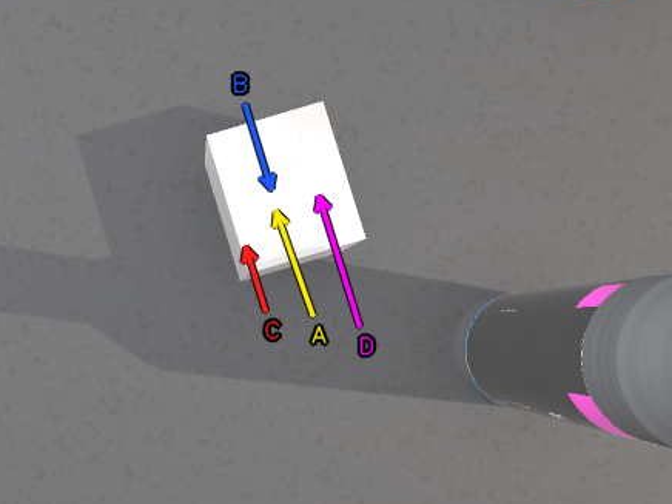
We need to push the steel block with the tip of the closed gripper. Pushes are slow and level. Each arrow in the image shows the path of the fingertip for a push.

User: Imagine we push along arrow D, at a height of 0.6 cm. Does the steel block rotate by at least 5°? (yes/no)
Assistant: yes
